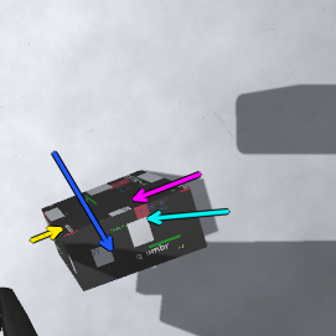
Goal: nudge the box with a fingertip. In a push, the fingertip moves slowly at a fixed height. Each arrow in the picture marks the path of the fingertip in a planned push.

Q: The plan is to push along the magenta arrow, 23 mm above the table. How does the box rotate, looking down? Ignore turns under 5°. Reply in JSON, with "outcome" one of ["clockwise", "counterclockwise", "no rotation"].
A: {"outcome": "counterclockwise"}

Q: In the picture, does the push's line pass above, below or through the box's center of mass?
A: Above it

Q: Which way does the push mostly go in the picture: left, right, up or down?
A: left
